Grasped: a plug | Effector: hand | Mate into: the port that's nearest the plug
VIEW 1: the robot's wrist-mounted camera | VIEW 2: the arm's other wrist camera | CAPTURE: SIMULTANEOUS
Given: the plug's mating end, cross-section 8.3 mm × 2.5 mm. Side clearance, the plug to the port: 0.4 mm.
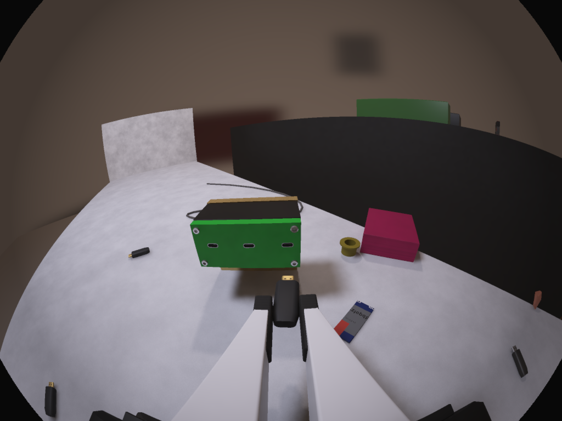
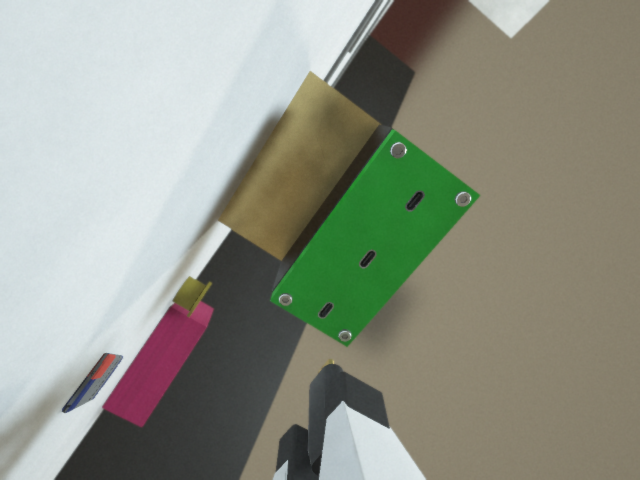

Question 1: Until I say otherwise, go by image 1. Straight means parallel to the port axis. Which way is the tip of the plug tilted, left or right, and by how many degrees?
Right, 4 degrees
